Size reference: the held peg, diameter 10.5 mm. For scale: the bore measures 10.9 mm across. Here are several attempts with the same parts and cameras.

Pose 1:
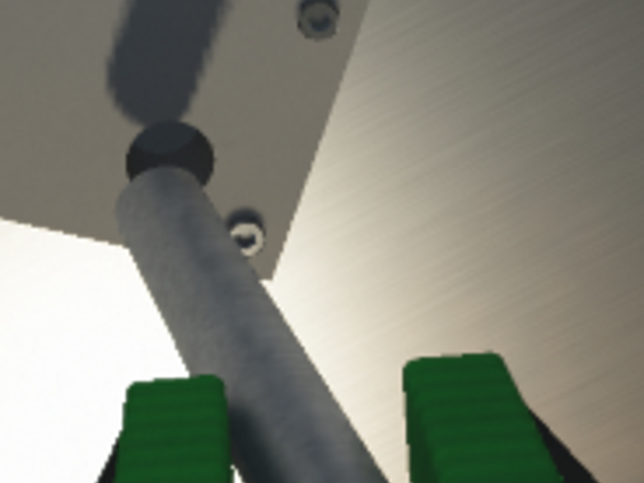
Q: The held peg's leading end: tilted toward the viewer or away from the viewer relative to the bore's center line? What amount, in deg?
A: Toward, 11°
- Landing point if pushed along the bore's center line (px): x=152, y=163
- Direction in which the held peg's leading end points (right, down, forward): [-0.32, -0.38, 0.87]

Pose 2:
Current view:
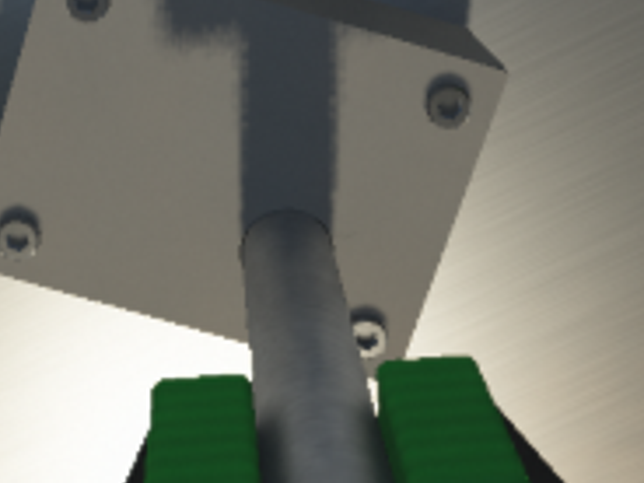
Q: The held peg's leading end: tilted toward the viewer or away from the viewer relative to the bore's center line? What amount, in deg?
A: 0°
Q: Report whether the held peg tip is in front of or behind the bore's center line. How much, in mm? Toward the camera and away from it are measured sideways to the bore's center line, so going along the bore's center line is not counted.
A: 0 mm
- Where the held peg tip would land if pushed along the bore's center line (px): x=286, y=253
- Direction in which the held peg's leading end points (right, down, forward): [0.02, -0.19, 0.98]

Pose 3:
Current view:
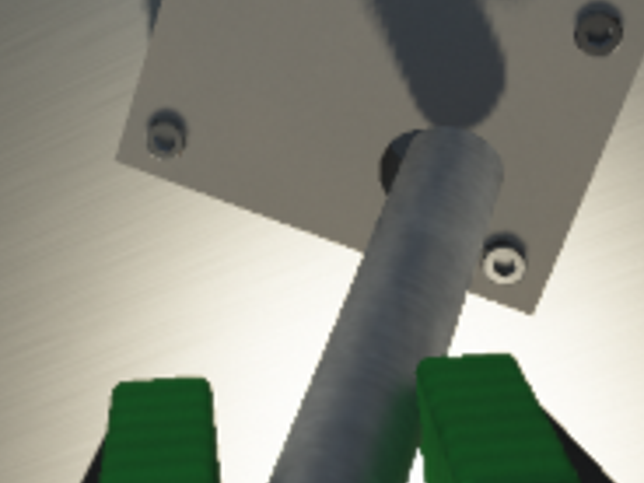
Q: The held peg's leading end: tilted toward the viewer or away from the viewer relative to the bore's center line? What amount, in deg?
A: Toward, 20°
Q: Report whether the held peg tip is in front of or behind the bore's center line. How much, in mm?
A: In front, 4 mm
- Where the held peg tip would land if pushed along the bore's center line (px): x=454, y=138
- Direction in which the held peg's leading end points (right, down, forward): [0.41, -0.52, 0.75]

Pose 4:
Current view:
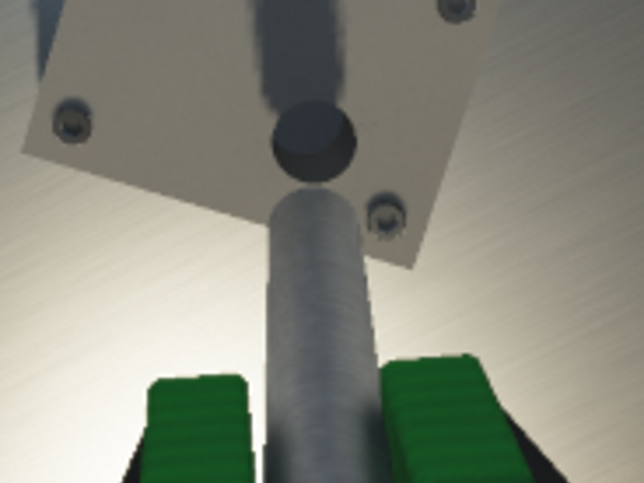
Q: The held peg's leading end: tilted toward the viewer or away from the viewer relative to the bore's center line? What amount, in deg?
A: Toward, 9°
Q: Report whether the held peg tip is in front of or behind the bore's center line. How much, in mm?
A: Behind, 5 mm
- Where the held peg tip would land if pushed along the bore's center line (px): x=301, y=188
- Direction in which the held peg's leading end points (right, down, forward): [0.09, -0.28, 0.96]

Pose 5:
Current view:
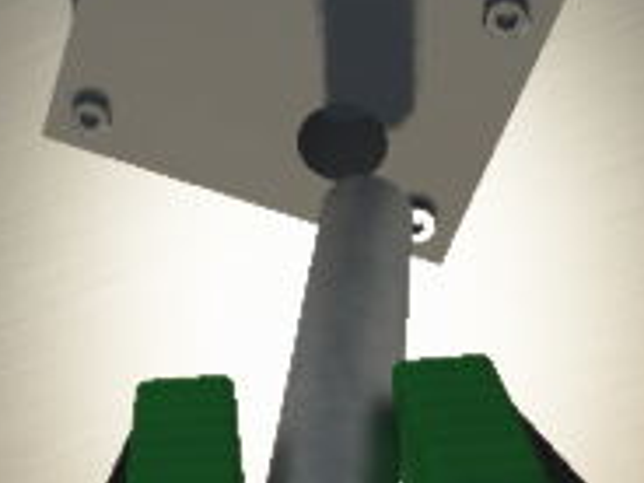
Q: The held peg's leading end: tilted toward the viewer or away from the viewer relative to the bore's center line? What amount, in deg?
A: Away, 3°
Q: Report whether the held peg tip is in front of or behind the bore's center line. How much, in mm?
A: Behind, 3 mm
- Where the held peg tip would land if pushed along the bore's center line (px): x=367, y=165
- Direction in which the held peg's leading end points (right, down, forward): [0.22, -0.33, 0.92]

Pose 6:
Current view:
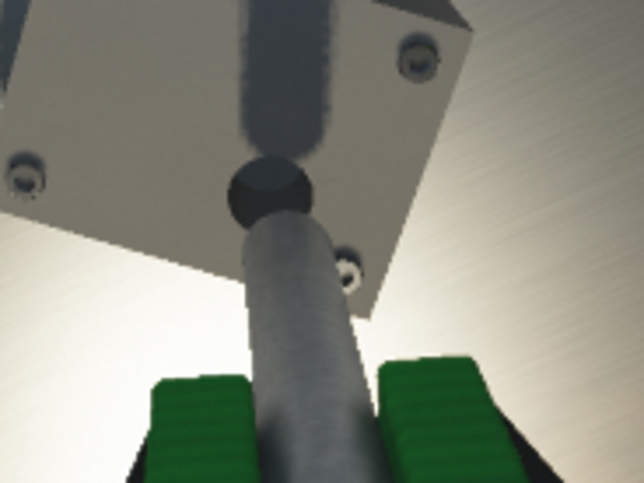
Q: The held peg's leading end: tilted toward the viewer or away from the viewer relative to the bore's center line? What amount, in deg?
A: 0°
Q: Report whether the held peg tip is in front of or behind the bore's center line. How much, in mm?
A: Behind, 2 mm
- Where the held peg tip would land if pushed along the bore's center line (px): x=282, y=208
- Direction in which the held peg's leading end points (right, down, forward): [0.02, -0.19, 0.98]

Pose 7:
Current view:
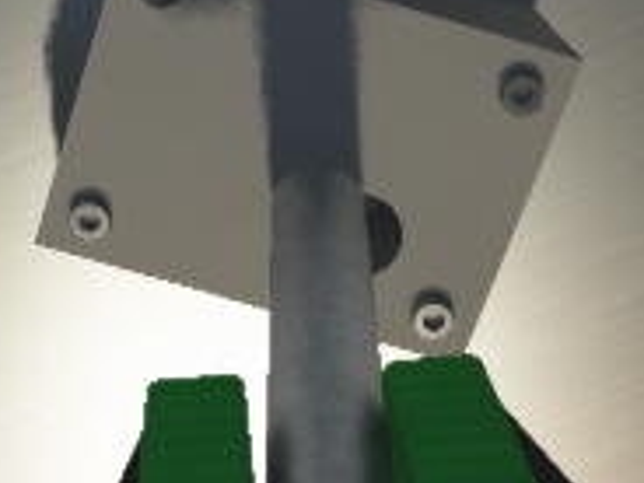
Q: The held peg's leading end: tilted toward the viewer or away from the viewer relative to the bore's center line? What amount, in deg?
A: Toward, 6°
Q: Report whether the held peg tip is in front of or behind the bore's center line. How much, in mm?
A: In front, 6 mm
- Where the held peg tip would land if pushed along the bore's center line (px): x=316, y=198
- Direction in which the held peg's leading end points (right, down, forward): [0.09, -0.36, 0.93]

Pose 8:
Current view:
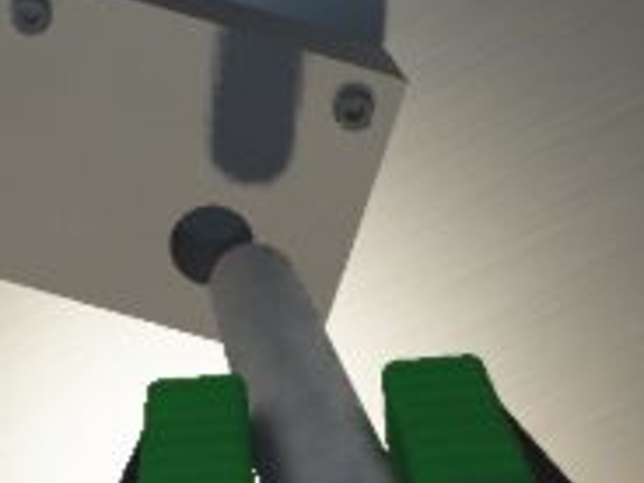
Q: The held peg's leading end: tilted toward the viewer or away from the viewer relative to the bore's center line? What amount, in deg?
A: Away, 4°
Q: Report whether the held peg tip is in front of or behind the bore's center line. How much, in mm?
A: 0 mm
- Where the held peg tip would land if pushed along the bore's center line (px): x=248, y=241
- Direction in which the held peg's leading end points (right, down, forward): [-0.07, -0.08, 0.99]
